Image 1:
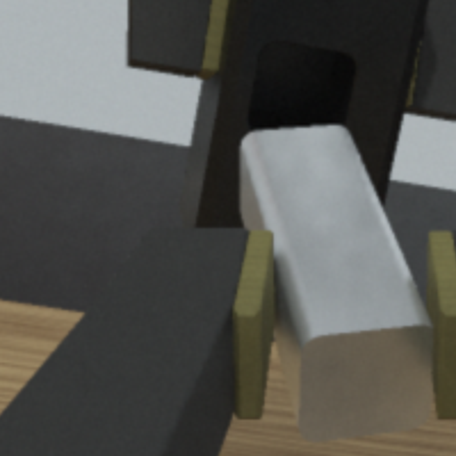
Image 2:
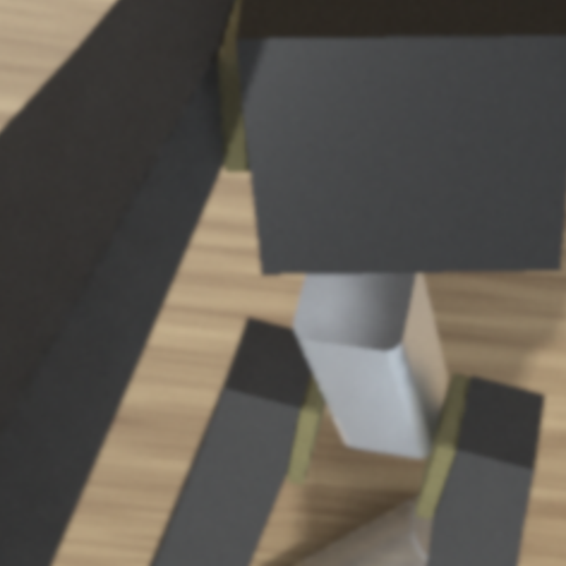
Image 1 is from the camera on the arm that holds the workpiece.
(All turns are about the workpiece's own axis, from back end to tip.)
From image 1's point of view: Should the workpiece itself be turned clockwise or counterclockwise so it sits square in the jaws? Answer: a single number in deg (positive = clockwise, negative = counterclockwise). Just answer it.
-2
